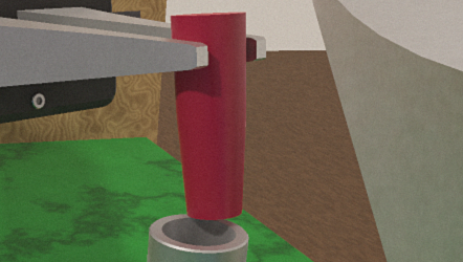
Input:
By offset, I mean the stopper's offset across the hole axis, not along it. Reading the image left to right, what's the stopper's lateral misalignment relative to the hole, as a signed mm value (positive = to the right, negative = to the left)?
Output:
+3 mm
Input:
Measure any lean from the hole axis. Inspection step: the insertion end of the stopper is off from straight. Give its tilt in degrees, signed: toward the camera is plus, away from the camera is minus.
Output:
6°
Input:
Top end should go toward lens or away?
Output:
toward
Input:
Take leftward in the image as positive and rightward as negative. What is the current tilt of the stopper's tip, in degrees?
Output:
-7°
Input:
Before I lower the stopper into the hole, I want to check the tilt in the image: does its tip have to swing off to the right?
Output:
No
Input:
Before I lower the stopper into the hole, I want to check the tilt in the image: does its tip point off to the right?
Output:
Yes
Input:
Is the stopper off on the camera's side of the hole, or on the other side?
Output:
the other side
